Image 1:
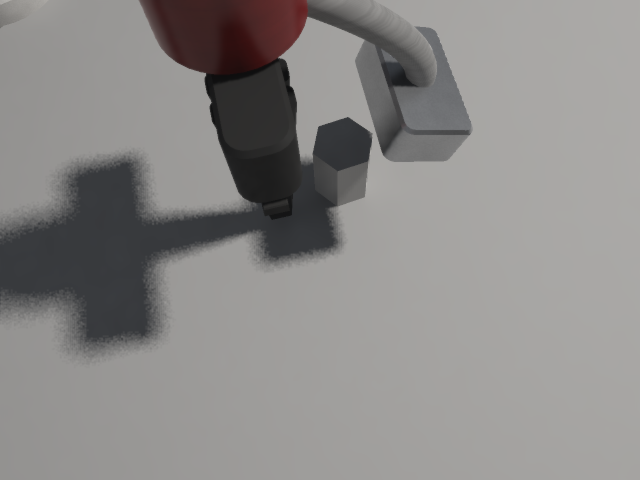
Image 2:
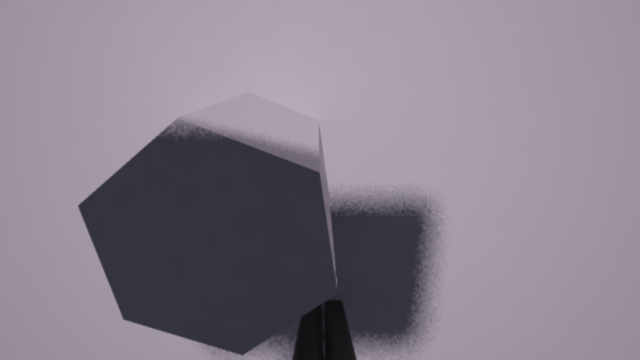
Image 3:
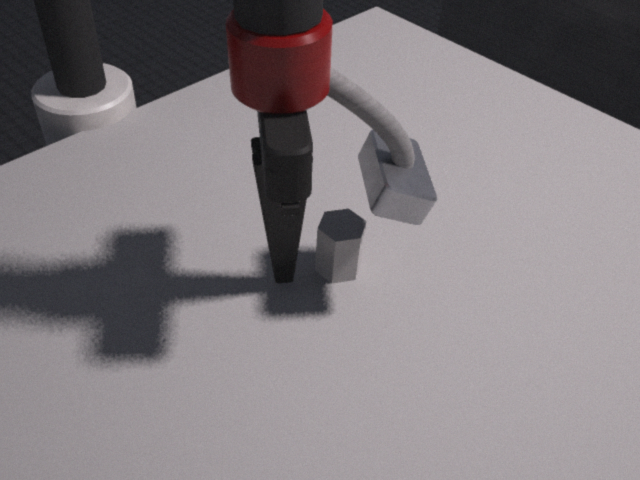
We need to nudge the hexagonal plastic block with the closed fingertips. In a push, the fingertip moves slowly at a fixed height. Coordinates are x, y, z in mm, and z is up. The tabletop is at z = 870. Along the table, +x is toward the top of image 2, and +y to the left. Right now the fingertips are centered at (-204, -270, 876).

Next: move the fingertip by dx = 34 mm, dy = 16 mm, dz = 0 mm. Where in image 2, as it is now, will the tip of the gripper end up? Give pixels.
(259, 199)

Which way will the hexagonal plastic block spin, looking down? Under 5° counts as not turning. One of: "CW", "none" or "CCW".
CW
